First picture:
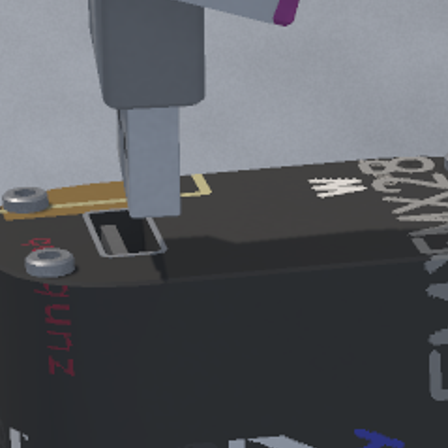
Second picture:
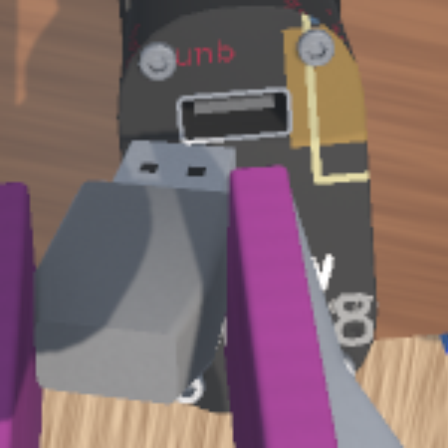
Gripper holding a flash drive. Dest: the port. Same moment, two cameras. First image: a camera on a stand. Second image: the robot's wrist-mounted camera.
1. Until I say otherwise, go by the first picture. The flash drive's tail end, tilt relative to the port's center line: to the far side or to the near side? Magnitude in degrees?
near side, 12°

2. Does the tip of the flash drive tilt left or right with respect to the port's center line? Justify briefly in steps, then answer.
Tip at [148, 184]
10 mm back along its center line: [146, 85]
If it were straight, that would be at [141, 76]
The difference has a component of 3.9 px right
At about 11.32 px/mm, that's 3.9 / 11.32 = 0.3 mm
Its tail end leans asin(0.3 / 10) = 2° that way, so its tip points left
Answer: left

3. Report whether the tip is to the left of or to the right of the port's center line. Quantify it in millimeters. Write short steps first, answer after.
Tip at [148, 184], port at [124, 232]
Gap along the axis ≈ 6.3 mm
Pushed straight in, it lands at [153, 252]
Its miss has a component of 27.4 px right
Scale that way ≈ 11.06 px/mm
Offset = 27.4 / 11.06 = 2.5 mm
Answer: right, 2.5 mm

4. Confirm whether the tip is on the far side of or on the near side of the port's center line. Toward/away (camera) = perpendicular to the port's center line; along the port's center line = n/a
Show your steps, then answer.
The first picture: tip at [148, 184], port at [124, 232]
The second picture: tip at [183, 160], port at [234, 115]
Let g be the gap along the axis, d the offset away from the first picture's camera, and s the offset to the right in the first picture
s ≈ 2.5 mm
In the first picture it looks 4.1 mm out along the axis: 0.95 g + 0.31 d = 4.1
In the second picture it looks -6.3 mm across the axis (right is positive): 0.99 d - 0.15 s = -6.3
Solving: g = 6.3 mm, d = -6.0 mm
Answer: near side

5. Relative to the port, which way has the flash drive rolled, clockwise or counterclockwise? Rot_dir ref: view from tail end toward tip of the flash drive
clockwise

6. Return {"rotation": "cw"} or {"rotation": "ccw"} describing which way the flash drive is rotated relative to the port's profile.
{"rotation": "cw"}
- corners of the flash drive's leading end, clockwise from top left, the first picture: [117, 153], [166, 150], [181, 217], [130, 220]
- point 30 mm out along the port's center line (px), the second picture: [251, 270]
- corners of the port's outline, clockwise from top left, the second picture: [180, 100], [286, 91], [288, 131], [184, 140]
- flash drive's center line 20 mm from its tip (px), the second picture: [141, 270]
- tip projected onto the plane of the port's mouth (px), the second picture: [183, 133]
